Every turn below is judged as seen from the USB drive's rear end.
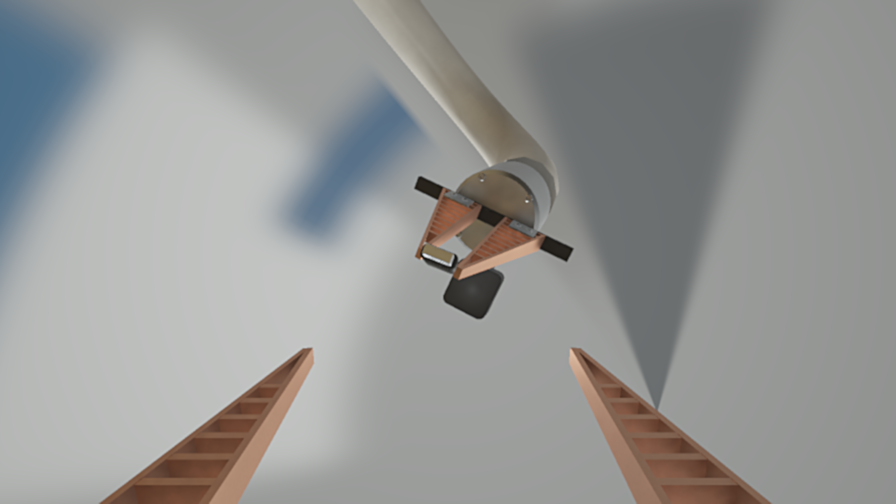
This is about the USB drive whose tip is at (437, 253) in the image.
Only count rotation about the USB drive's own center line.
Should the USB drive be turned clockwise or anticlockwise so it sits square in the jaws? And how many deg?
anticlockwise, 6°
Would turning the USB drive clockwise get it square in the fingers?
no
